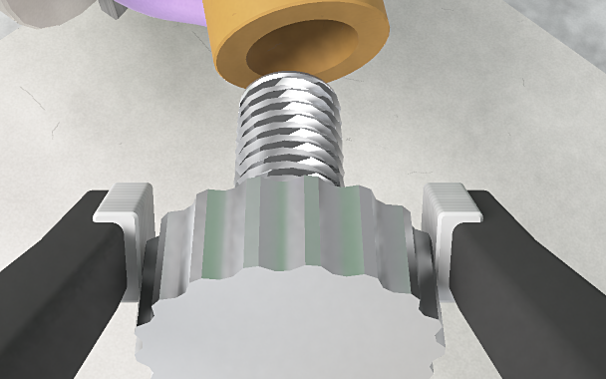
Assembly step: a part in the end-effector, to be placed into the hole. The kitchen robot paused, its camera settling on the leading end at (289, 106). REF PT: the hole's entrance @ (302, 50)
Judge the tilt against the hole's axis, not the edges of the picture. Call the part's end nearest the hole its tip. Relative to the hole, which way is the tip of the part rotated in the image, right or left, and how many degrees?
Right, 8 degrees
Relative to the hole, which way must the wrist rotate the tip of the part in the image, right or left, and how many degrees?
Left, 8 degrees
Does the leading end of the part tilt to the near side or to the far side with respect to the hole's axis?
Far side
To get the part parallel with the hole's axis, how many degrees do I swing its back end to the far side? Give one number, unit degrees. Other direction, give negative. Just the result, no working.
22
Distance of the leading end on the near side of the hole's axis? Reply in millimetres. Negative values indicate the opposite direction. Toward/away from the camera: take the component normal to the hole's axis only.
-6.3
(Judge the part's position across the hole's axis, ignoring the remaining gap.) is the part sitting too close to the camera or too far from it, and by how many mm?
too far from the camera, 6.3 mm
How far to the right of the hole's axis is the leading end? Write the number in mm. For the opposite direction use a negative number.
-4.7
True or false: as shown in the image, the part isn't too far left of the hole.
False
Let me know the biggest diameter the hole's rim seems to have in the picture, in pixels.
115 px
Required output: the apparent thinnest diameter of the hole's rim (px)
54 px
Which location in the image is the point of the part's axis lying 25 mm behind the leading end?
(289, 207)
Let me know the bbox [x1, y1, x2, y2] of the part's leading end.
[242, 71, 336, 138]
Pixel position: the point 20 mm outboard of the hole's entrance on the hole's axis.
(323, 148)
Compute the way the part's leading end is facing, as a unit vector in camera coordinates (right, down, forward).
[0.00, -0.79, 0.61]
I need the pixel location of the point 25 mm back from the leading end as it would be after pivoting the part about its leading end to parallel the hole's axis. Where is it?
(314, 228)
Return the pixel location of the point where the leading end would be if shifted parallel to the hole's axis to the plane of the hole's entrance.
(281, 71)
